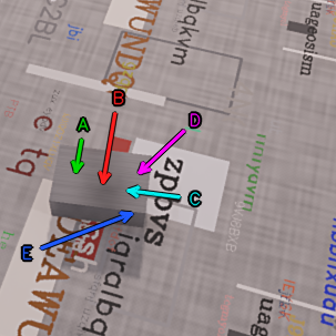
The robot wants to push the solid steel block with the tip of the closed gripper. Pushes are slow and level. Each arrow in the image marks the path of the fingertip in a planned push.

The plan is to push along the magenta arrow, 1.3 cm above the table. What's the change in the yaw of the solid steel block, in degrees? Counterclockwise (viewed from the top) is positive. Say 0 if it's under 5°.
-19
